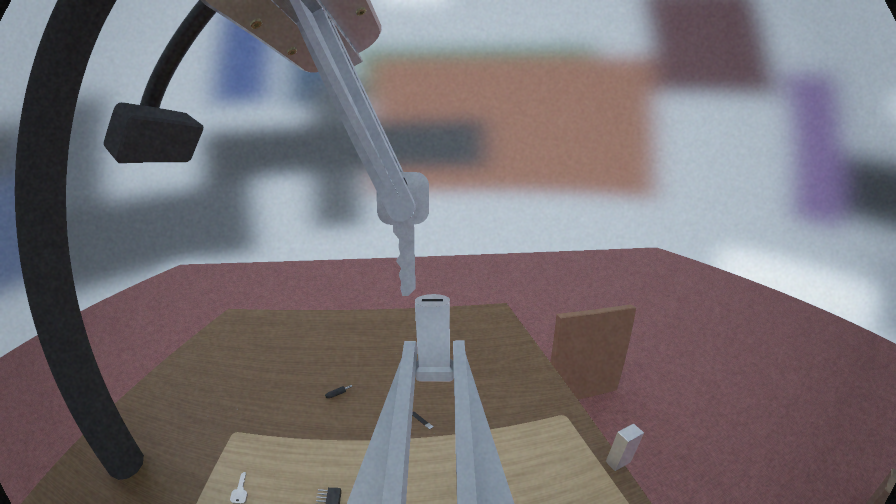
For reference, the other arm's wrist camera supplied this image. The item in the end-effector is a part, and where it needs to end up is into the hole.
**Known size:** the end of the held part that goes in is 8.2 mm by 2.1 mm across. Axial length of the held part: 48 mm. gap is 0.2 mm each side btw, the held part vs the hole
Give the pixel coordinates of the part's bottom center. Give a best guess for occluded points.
(405, 294)

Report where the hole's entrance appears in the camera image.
(432, 300)

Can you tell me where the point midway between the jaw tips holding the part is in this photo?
(408, 217)

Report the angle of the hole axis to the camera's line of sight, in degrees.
69°

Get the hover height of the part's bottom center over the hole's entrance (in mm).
2.6 mm

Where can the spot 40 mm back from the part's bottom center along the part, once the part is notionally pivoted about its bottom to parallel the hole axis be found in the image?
(401, 194)

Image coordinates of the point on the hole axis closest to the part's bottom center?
(432, 294)

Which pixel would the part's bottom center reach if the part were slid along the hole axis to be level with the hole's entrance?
(405, 300)

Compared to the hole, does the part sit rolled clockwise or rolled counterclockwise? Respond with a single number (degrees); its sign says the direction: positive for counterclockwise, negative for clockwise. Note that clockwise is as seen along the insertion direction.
+5

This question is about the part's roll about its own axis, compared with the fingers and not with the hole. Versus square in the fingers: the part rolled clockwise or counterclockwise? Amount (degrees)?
counterclockwise, 5°
